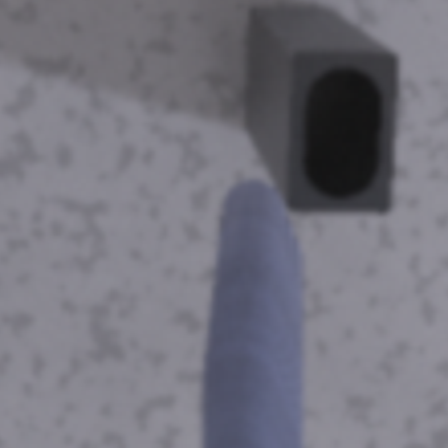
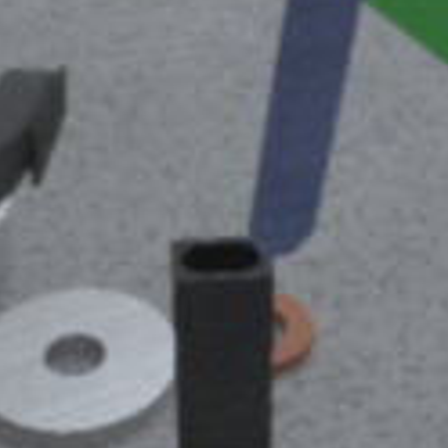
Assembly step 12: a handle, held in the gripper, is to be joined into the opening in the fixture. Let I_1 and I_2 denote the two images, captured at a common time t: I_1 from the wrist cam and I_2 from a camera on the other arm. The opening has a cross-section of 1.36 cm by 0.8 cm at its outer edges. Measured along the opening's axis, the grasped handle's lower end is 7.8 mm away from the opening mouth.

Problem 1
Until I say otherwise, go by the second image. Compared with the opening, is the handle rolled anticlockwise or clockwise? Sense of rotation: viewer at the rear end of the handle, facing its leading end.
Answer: anticlockwise
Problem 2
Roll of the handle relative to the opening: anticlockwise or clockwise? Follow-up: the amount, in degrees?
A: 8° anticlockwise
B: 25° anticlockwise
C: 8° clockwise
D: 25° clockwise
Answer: B
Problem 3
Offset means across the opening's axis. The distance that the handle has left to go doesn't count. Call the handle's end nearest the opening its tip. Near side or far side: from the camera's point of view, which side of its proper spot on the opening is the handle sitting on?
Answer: Near side
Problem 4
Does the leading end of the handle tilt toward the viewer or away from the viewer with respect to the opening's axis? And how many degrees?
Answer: away, 4°
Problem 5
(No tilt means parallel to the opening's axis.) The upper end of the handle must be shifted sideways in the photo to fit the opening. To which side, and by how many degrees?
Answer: Left, 7°
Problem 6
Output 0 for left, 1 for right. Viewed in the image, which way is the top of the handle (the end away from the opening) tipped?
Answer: 1
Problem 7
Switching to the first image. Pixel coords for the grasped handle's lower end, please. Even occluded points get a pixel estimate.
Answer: [263, 223]
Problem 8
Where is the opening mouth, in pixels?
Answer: [342, 133]
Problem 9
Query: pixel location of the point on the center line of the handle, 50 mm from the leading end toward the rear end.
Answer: [254, 381]
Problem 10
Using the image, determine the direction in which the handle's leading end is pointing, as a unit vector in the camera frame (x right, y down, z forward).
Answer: [0.08, -0.39, 0.92]
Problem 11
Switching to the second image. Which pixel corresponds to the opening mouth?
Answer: [221, 257]
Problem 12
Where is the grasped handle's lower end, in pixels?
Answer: [278, 247]
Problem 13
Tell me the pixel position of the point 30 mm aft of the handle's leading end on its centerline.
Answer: [307, 89]
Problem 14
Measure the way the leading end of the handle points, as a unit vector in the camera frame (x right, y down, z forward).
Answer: [-0.11, 0.84, 0.54]
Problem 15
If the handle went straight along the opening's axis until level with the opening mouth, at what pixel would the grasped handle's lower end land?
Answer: [277, 287]
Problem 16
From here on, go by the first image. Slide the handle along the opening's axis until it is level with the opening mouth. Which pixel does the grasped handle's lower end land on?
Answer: [258, 212]
